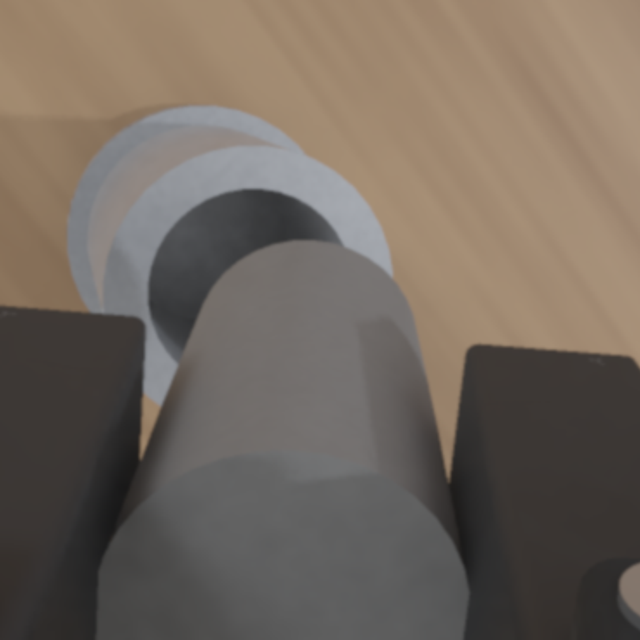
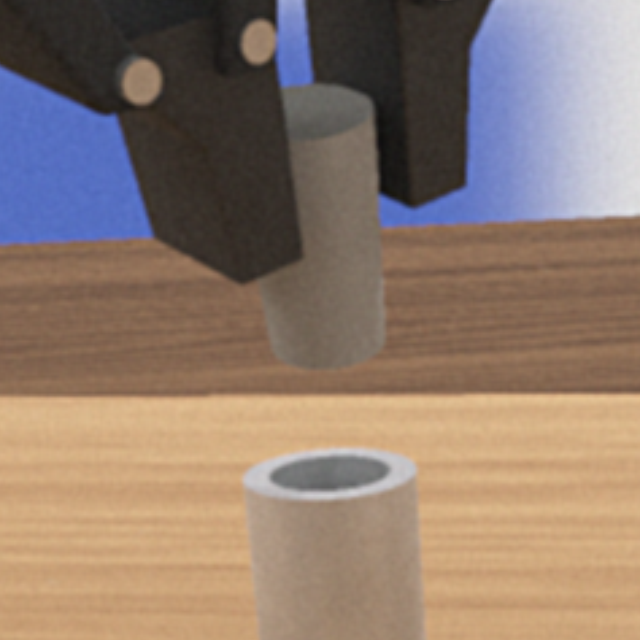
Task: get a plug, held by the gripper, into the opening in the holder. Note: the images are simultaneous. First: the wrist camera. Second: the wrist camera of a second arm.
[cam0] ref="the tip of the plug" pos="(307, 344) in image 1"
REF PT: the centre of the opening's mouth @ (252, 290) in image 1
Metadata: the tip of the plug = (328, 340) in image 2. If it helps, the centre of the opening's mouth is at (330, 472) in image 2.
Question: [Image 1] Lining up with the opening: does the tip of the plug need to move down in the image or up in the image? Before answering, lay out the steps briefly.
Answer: Tip at (307, 344), opening at (252, 290)
Gap along the axis ≈ 18.6 mm
Pushed straight in, it lands at (264, 298)
Its miss has a component of 7.8 px down in the image
Scale that way ≈ 11.82 px/mm
Offset = 7.8 / 11.82 = 0.7 mm
Answer: Up
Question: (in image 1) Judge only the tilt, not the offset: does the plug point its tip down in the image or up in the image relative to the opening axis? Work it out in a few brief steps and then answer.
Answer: Tip at (307, 344)
30 mm back along its center line: (285, 592)
If it were straight, that would be at (425, 470)
The difference has a component of 117.7 px down in the image
At about 19.59 px/mm, that's 117.7 / 19.59 = 6.0 mm
Its tail end leans asin(6.0 / 30) = 12° that way, so its tip points up in the image
Answer: Up
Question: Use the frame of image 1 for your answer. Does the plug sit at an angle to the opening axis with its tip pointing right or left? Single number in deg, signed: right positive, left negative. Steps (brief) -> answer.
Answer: Tip at (307, 344)
30 mm back along its center line: (285, 592)
If it were straight, that would be at (425, 470)
The difference has a component of 135.0 px left
At about 19.96 px/mm, that's 135.0 / 19.96 = 6.8 mm
Its tail end leans asin(6.8 / 30) = 13° that way, so its tip points right
Answer: 13
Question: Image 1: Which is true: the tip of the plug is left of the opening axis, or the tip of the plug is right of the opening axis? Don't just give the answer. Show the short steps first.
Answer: Tip at (307, 344), opening at (252, 290)
Gap along the axis ≈ 18.6 mm
Pushed straight in, it lands at (264, 298)
Its miss has a component of 11.7 px right
Scale that way ≈ 11.97 px/mm
Offset = 11.7 / 11.97 = 1.0 mm
Answer: Right
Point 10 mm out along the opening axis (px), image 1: (272, 313)
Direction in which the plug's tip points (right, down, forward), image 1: [-0.06, -0.32, 0.94]
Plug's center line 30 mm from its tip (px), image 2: (302, 128)
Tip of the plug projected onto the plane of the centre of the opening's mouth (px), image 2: (338, 472)
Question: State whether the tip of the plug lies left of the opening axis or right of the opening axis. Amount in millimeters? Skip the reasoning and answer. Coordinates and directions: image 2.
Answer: Right, 1.2 mm
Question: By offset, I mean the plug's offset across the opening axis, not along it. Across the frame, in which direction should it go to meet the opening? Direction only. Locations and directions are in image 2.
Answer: left
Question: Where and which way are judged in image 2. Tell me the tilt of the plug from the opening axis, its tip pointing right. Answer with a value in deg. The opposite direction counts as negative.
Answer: 2
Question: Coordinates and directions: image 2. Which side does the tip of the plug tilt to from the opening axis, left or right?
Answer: Right
